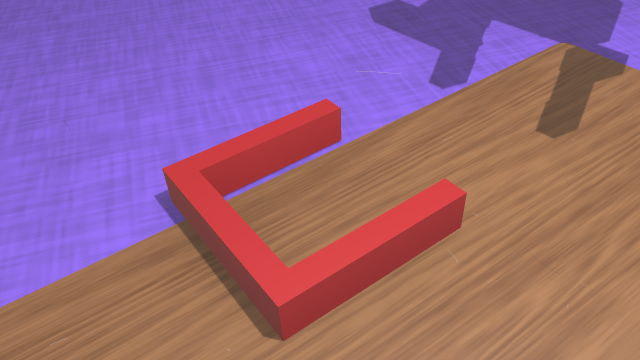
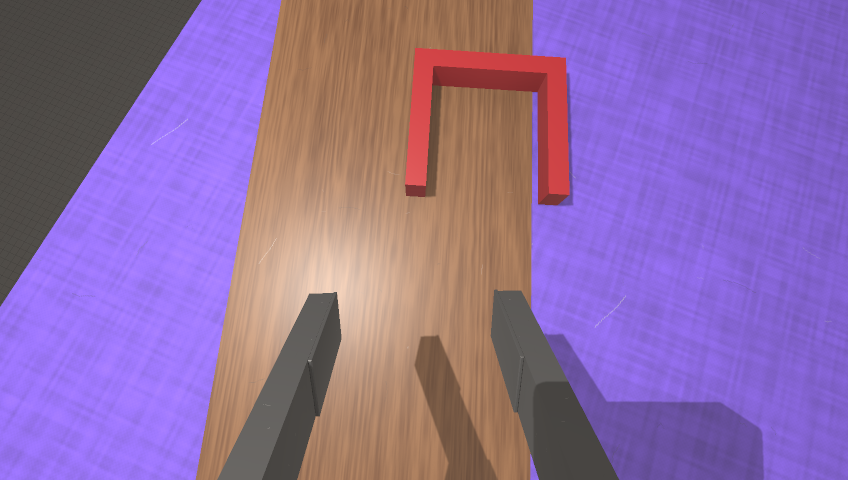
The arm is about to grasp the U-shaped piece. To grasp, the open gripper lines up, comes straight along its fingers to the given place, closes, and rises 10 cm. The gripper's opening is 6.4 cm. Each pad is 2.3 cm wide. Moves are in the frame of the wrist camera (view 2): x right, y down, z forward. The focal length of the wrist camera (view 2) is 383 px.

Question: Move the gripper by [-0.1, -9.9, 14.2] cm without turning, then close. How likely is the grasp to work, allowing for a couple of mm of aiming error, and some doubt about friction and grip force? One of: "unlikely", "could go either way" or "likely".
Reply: likely

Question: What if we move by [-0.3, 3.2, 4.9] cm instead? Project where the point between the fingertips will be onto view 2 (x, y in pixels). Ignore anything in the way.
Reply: [412, 355]

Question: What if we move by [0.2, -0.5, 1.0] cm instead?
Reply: [420, 298]

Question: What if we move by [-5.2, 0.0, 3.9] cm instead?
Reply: [317, 299]

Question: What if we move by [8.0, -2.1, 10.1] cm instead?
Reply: [536, 254]
